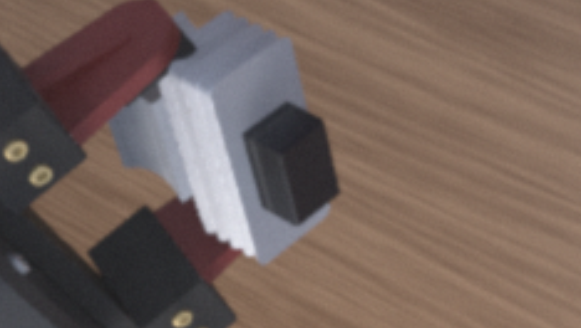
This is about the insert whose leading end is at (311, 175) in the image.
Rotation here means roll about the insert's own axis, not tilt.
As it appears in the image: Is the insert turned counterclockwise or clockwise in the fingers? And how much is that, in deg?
Clockwise, 18°
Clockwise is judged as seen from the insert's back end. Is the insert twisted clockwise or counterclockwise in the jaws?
Counterclockwise
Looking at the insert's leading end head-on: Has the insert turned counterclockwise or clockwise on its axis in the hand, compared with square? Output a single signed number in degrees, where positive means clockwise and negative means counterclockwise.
18
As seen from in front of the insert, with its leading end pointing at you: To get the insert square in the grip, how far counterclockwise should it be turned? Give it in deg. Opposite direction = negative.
18
